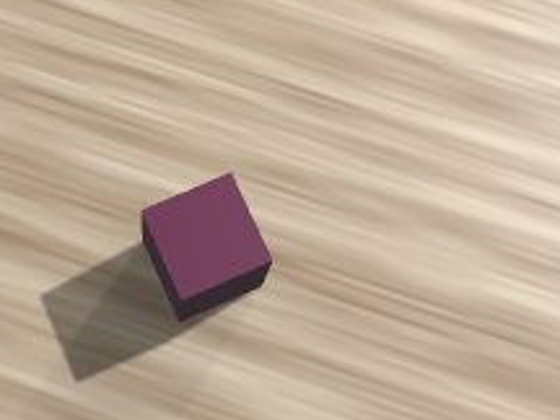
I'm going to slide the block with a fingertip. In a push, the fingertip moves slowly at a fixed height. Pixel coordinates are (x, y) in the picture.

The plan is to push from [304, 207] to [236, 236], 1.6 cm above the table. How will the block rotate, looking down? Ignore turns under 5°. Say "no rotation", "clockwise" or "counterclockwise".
no rotation
